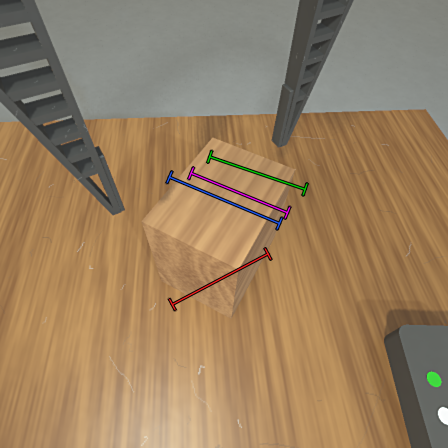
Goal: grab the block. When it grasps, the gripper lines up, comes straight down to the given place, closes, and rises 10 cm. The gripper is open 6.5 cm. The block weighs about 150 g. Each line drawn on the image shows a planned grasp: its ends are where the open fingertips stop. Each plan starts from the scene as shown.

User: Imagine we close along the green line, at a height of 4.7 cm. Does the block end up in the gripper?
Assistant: No.

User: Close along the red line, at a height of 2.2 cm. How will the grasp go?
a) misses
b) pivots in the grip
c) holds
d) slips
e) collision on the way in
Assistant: d
